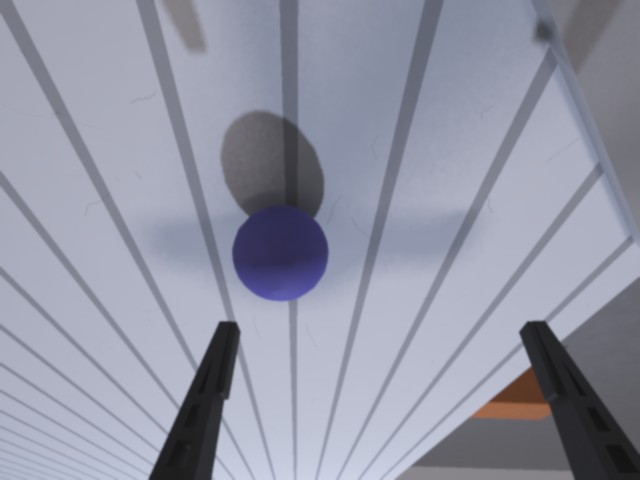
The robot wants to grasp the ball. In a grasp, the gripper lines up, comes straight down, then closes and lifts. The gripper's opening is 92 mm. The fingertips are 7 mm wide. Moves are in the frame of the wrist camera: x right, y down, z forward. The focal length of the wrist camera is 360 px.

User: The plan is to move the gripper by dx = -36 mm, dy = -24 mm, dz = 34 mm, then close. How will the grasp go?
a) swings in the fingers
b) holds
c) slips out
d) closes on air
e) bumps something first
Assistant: b
